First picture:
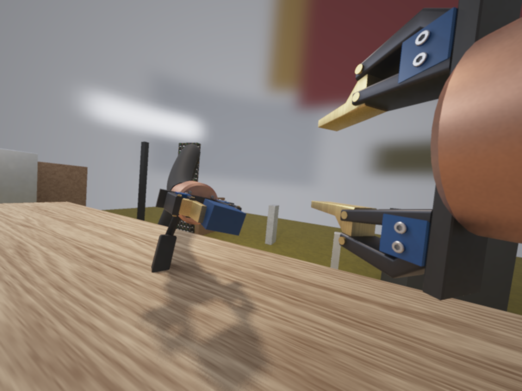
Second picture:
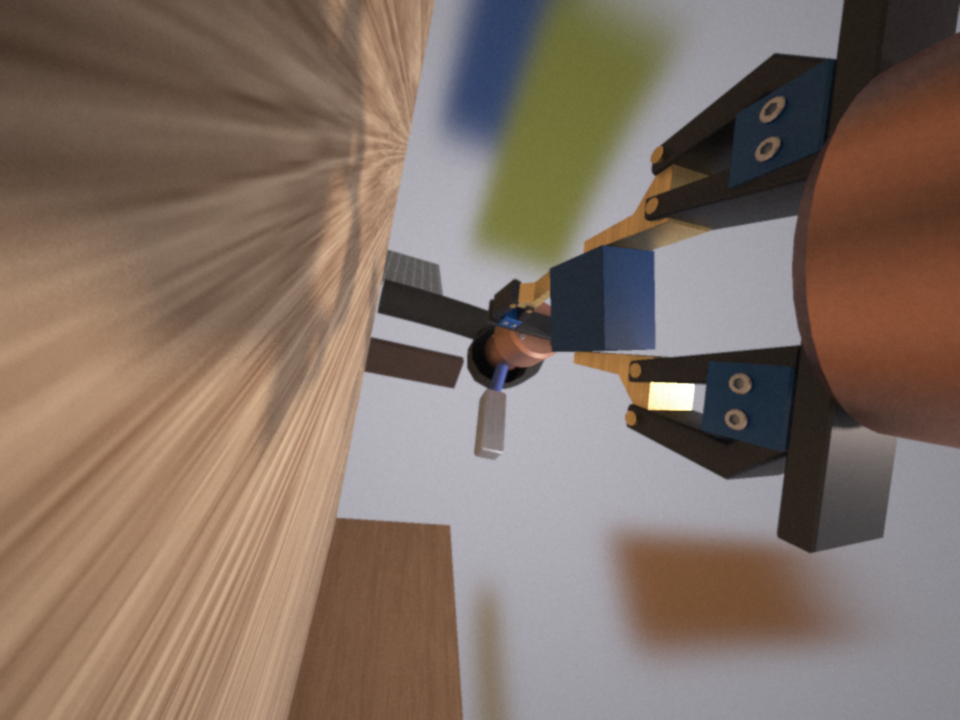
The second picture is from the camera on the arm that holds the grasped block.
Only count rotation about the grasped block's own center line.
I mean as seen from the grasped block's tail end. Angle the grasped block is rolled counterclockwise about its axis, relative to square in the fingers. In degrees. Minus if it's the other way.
5
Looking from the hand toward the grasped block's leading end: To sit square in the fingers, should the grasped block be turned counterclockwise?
no
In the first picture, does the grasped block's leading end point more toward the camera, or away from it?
toward
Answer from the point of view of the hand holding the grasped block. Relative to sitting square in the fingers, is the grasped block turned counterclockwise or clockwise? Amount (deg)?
5° counterclockwise
